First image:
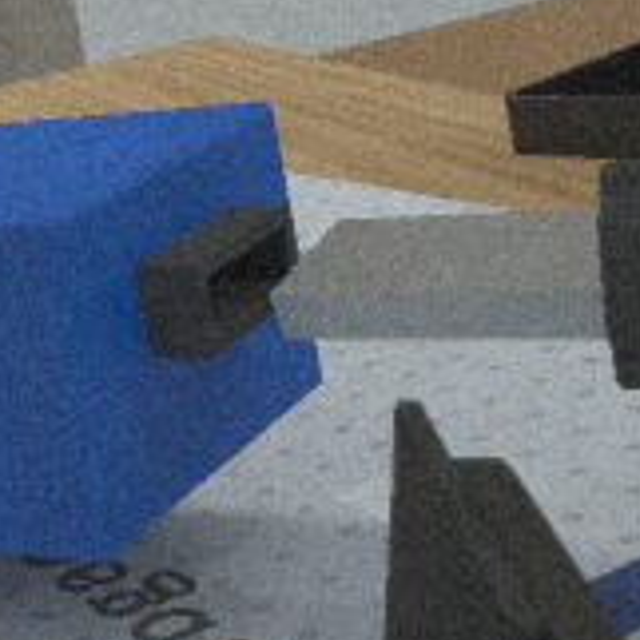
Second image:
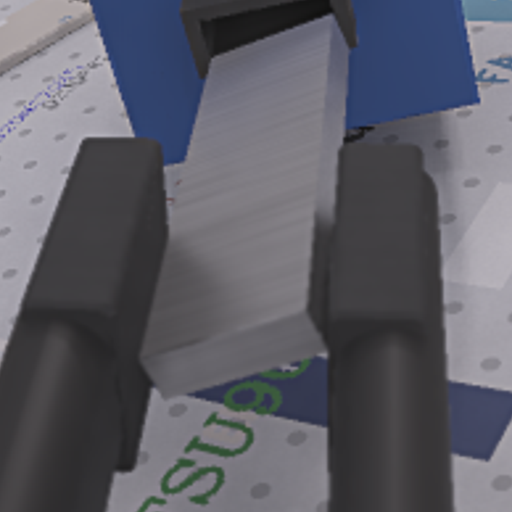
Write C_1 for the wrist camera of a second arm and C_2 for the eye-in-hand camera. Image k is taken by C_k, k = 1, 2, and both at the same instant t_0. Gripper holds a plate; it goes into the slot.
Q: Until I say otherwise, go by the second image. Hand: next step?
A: Swing the plate's back end 3 degrees to the right, pivoting on its tip. Twist it 10 degrees clockwise, as seen from its back end. Shift the plate 1.8 mm to the left. Then guide it straight in.

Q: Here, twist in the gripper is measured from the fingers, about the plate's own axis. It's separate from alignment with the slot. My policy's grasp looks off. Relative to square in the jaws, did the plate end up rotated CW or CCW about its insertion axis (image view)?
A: CCW

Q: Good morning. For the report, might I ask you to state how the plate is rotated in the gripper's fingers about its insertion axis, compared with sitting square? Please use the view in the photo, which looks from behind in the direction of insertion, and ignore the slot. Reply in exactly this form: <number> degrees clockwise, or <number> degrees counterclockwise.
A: 23 degrees counterclockwise
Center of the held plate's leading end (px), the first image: (311, 278)
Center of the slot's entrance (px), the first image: (252, 278)
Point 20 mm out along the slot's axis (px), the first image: (406, 276)
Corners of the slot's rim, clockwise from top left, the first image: (207, 277), (283, 227), (293, 279), (218, 333)
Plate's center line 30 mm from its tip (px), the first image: (551, 272)
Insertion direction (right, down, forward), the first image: [-0.80, 0.06, 0.59]
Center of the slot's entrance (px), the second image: (268, 29)
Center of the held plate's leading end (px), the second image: (280, 53)
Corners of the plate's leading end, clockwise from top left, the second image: (212, 57), (332, 13), (349, 49), (229, 91)
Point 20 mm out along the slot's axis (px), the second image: (264, 97)
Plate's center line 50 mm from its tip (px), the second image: (246, 264)
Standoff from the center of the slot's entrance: 7.0 mm
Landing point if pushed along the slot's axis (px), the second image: (281, 30)
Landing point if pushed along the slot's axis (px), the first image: (259, 278)
